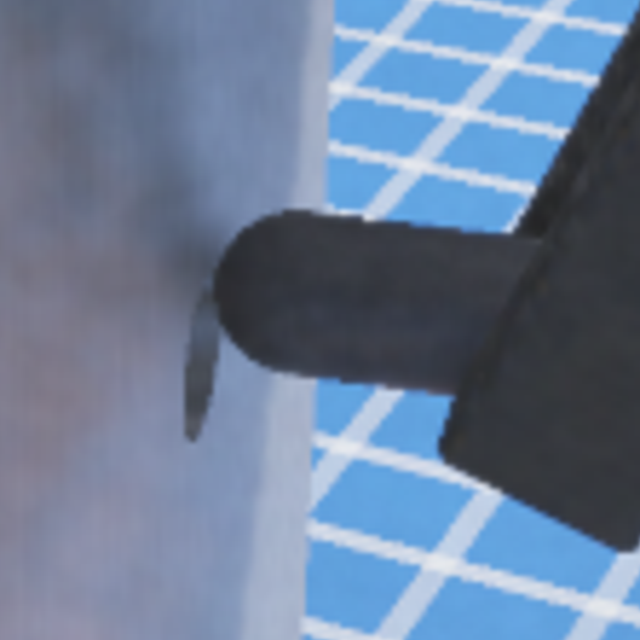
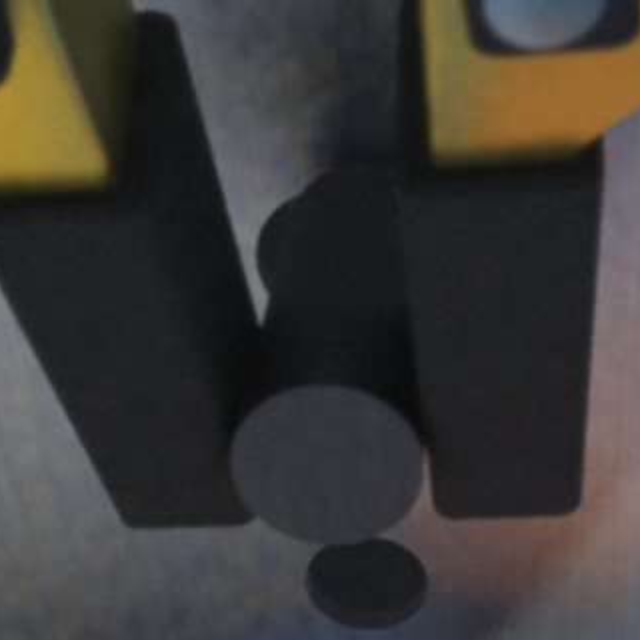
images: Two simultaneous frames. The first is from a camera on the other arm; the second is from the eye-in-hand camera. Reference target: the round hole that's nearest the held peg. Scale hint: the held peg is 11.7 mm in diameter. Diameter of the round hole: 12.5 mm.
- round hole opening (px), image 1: (203, 355)
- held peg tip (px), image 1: (216, 282)
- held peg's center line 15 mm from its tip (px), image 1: (428, 309)
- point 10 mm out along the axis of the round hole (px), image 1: (343, 376)
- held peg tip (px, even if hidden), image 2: (363, 211)
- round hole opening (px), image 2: (329, 260)
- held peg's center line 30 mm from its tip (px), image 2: (335, 412)
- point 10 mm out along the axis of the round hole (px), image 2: (318, 320)
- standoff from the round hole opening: 0.1 mm
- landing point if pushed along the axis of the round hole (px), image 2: (363, 210)
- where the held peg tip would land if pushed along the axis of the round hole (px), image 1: (215, 282)

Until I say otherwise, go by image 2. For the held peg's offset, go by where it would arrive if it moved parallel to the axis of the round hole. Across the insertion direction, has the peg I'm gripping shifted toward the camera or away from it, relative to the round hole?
It has shifted toward the camera.

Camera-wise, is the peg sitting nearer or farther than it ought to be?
nearer

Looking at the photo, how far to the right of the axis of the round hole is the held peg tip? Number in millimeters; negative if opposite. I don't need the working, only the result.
2.1

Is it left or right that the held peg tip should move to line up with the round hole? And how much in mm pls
left, 2.1 mm

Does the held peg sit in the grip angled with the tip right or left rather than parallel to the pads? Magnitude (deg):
0 degrees

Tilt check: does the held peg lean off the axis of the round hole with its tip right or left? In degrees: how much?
0 degrees
